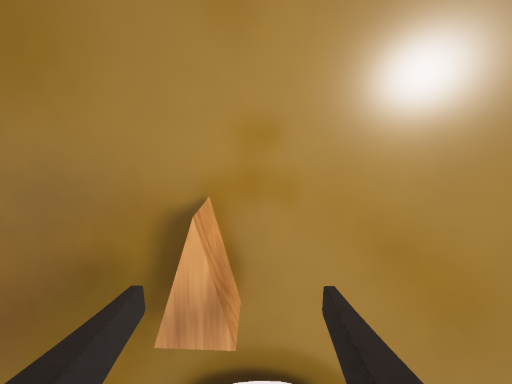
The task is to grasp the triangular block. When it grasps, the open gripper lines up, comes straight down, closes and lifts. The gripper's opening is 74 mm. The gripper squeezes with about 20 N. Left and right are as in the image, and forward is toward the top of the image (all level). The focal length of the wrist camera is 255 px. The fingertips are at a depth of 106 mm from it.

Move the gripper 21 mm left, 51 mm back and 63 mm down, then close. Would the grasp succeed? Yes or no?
Yes

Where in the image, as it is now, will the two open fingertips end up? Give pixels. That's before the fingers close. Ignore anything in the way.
(160, 306) and (266, 307)
